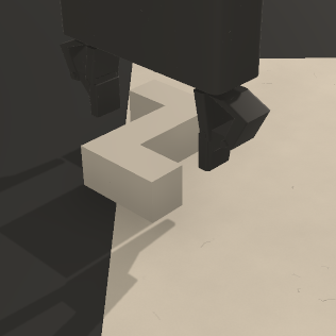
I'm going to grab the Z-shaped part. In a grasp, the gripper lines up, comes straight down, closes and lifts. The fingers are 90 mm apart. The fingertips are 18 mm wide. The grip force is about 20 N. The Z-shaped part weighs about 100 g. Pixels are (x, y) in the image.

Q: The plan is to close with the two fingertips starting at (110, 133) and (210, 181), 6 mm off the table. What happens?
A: It's held firmly, and lifts cleanly.
